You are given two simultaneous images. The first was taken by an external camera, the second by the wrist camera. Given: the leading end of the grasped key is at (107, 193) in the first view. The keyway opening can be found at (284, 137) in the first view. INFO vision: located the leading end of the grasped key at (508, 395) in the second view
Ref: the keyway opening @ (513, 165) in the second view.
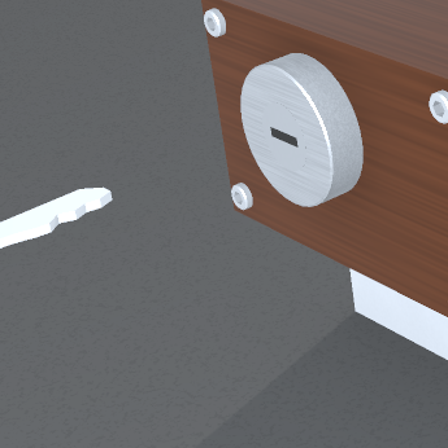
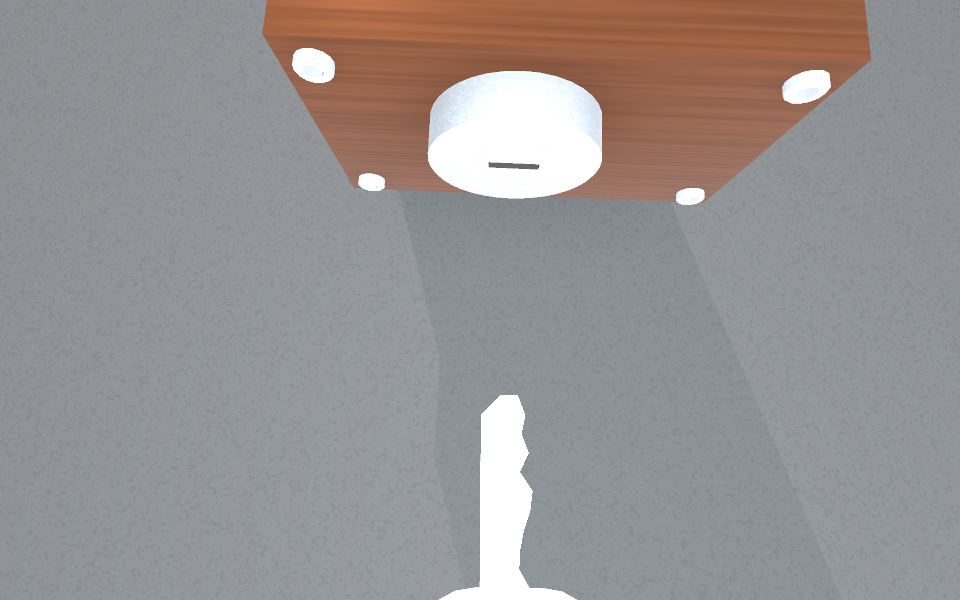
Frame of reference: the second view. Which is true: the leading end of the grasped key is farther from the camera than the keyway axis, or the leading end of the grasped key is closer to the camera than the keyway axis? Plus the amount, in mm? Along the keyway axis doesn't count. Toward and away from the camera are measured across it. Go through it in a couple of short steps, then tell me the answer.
The second view: leading end at (508, 395), keyway at (513, 165)
The first view: leading end at (107, 193), keyway at (284, 137)
Let g be the gap along the axis, d the offset away from the second view's camera, and s the offset to the right in the second view
s ≈ 0.5 mm
In the second view it looks 34.3 mm out along the axis: 0.9 g + 0.44 d = 34.3
In the first view it looks -2.7 mm across the axis (down is positive): 0.91 d + 0.41 s = -2.7
Solving: g = 39.7 mm, d = -3.2 mm
Answer: closer, 3.2 mm
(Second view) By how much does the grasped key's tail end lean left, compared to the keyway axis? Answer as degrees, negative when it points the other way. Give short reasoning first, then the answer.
Leading end at (508, 395)
20 mm back along its center line: (509, 533)
If it were straight, that would be at (504, 533)
The difference has a component of 5.0 px right
At about 6.8 px/mm, that's 5.0 / 6.8 = 0.7 mm
Its tail end leans asin(0.7 / 20) = 2° that way, so its leading end points left
Answer: -2
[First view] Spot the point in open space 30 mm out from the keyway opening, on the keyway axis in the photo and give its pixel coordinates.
(155, 190)
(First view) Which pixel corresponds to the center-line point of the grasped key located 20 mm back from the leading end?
(9, 235)
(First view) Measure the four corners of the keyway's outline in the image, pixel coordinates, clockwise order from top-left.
(270, 126), (296, 137), (298, 147), (271, 136)
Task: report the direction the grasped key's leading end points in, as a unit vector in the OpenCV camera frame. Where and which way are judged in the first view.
[0.69, -0.34, 0.64]
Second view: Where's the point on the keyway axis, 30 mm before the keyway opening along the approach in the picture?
(507, 335)
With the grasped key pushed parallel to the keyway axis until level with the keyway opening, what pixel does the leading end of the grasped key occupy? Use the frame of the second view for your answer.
(516, 157)
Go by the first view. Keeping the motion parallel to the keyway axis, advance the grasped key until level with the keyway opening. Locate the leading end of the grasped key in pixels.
(283, 122)
